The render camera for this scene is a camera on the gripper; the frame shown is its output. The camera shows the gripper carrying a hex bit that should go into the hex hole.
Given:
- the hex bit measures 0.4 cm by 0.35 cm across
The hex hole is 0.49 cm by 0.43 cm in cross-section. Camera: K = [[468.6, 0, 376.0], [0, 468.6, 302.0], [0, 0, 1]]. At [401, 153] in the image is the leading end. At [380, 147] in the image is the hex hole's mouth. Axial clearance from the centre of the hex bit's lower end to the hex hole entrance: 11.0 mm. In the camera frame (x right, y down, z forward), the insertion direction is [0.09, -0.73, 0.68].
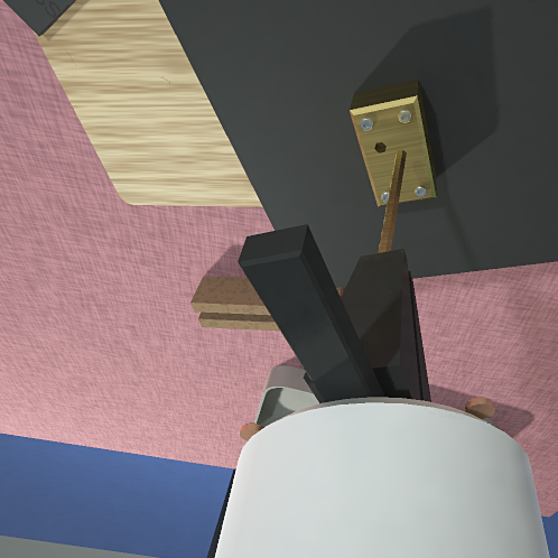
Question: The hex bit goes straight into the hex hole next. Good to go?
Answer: Not yet. Swing the hex bit's back end 2° right and 6° to the near side, pivoting on its leading end. Move the hex bit 7.9 mm left and 5.0 mm to the far side. Then guide it straight in.
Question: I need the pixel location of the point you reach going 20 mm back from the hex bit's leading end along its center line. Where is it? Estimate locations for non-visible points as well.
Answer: [395, 189]
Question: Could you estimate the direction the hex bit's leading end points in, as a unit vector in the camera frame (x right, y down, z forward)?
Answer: [0.13, -0.79, 0.59]
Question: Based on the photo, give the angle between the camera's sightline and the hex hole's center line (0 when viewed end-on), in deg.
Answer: 29
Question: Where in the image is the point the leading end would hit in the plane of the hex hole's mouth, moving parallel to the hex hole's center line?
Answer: [402, 138]
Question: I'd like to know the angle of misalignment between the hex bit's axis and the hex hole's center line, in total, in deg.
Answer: 7
